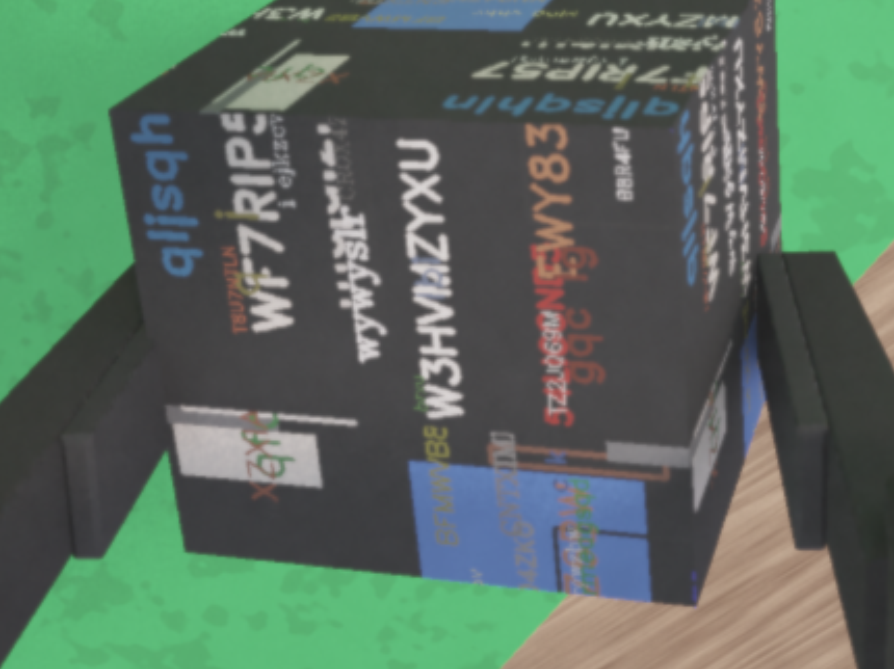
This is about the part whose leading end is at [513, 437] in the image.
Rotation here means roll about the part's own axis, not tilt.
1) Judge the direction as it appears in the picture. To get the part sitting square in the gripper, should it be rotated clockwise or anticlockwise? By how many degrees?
Anticlockwise, 14 degrees
